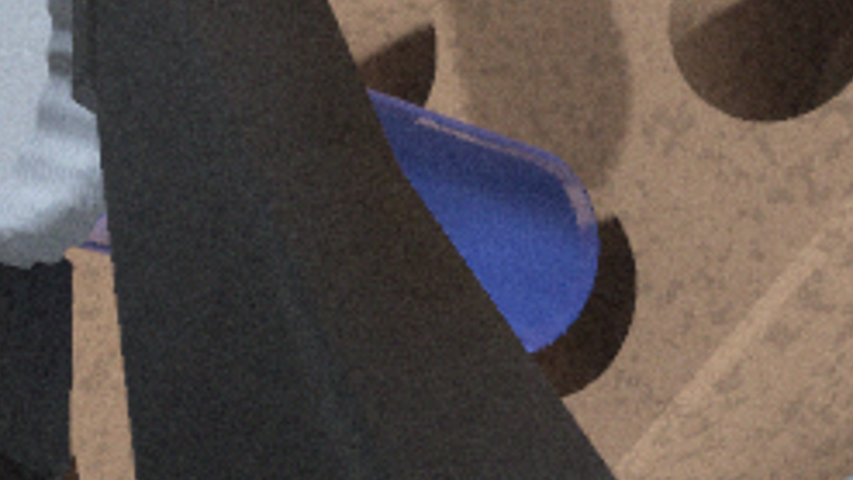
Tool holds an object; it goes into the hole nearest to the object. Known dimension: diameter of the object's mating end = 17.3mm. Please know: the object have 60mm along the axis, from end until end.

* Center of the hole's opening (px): (541, 286)
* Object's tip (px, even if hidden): (521, 249)
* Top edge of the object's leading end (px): (544, 160)
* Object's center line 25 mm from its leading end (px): (314, 187)
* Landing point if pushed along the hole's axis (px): (584, 274)
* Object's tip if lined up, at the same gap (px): (477, 262)
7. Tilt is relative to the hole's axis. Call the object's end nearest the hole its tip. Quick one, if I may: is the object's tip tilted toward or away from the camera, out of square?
Toward
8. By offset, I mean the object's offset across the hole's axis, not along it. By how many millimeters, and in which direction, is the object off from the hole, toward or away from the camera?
3.9 mm toward the camera
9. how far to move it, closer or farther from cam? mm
farther, 3.9 mm
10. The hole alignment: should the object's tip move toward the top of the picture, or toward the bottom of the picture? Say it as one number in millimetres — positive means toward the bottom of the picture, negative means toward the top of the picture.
2.4
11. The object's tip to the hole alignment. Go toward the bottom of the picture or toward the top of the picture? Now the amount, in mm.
2.4 mm down
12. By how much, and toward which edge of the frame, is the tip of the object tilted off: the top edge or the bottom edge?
3° toward the top edge
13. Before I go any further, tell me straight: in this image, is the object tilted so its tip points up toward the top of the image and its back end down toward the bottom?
Yes
